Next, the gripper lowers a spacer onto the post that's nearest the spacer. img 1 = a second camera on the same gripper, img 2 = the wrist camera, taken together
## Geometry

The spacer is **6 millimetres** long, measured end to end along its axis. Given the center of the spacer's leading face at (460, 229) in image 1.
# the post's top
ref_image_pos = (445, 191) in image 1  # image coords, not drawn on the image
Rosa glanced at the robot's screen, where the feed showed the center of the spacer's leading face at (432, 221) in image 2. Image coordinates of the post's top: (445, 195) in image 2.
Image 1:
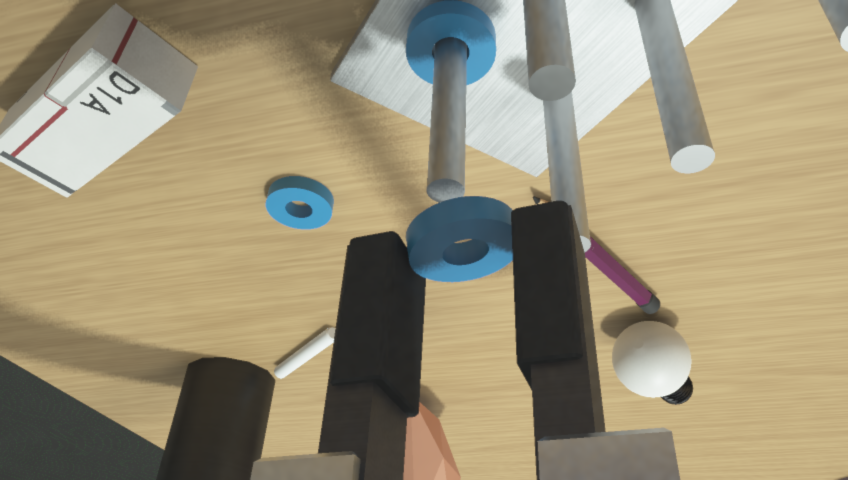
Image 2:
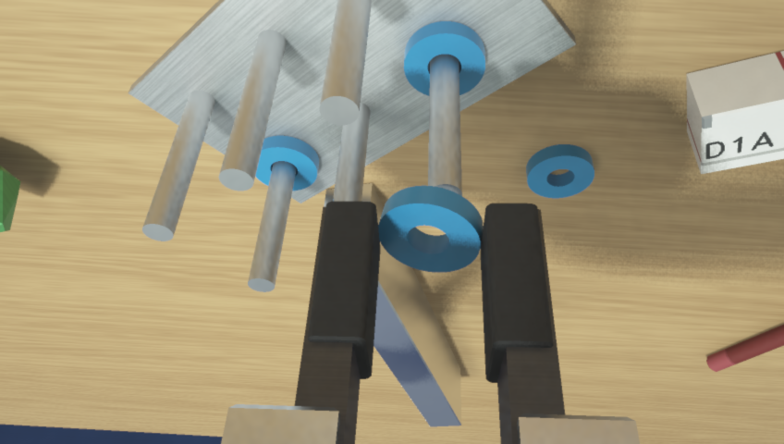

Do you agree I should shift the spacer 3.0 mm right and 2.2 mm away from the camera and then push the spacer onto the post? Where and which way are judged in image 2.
Not yet. Tilt the spacer's rear end 9.4 degrees right and 5.9 degrees away from the camera, pivoting on its leading end. Then make that move, and slide it straight on.

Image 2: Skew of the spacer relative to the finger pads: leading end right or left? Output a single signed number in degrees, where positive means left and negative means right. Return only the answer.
-9.5

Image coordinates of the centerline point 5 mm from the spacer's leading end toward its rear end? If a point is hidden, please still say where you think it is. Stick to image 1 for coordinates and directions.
(464, 249)

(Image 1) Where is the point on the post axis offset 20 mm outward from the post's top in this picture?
(442, 265)

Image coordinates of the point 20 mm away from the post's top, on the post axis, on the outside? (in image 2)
(445, 263)

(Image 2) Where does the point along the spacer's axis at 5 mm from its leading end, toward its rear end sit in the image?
(428, 237)

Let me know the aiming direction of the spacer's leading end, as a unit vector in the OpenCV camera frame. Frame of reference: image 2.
[0.22, -0.73, 0.65]

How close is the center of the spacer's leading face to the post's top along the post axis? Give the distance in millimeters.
9.8 mm

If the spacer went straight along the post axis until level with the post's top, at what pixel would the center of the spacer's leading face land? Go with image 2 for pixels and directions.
(432, 189)

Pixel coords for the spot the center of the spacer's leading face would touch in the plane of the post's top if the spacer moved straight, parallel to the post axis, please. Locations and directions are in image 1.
(461, 194)
